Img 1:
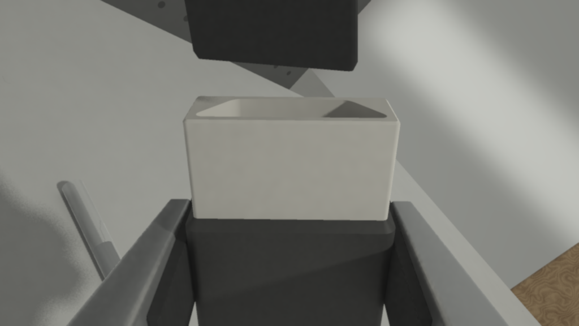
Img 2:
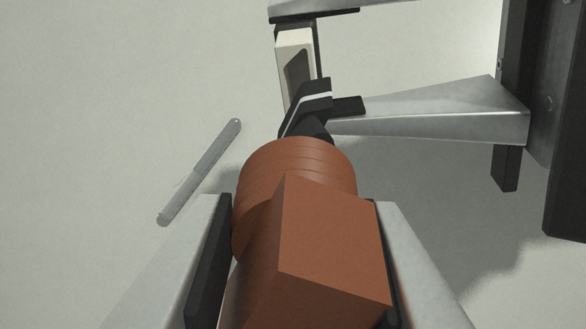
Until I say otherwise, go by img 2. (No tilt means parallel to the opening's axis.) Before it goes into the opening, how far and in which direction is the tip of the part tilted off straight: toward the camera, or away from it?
5° toward the camera
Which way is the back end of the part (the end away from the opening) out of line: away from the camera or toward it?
Away from the camera
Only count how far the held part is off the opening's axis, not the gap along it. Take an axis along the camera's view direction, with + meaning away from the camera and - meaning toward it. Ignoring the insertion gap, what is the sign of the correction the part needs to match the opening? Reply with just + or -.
-
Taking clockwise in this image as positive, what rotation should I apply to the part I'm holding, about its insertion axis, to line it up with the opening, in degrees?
-31°
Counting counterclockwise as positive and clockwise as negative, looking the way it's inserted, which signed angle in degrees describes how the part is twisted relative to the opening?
-31°
